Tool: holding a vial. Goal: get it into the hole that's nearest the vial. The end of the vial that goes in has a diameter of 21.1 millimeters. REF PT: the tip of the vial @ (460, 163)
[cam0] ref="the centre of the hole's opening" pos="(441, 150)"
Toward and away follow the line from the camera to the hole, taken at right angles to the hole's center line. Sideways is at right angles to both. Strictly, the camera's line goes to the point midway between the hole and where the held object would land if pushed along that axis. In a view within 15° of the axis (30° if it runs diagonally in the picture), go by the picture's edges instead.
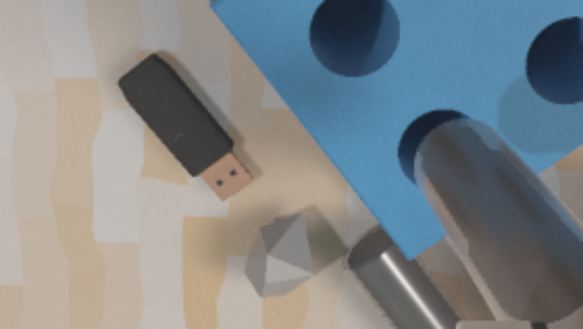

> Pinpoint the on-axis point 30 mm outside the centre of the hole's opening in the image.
(463, 195)
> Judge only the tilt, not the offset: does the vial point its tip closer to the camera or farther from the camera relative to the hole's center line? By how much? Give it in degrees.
3 deg farther
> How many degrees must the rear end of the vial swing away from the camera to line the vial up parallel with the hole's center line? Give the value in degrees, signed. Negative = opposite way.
3
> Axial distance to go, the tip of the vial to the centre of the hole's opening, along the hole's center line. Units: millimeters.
33.5 mm
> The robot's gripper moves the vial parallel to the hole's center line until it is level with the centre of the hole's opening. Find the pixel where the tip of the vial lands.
(435, 116)
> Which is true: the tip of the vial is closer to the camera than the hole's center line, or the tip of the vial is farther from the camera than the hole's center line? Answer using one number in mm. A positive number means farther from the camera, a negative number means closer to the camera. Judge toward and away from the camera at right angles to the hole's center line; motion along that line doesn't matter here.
-9.0
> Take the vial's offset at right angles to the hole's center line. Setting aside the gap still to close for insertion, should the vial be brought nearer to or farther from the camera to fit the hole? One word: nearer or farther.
farther
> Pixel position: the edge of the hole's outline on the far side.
(459, 186)
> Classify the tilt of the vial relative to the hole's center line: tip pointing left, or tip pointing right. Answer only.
left
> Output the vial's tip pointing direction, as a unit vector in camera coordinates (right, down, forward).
[-0.06, -0.35, 0.94]
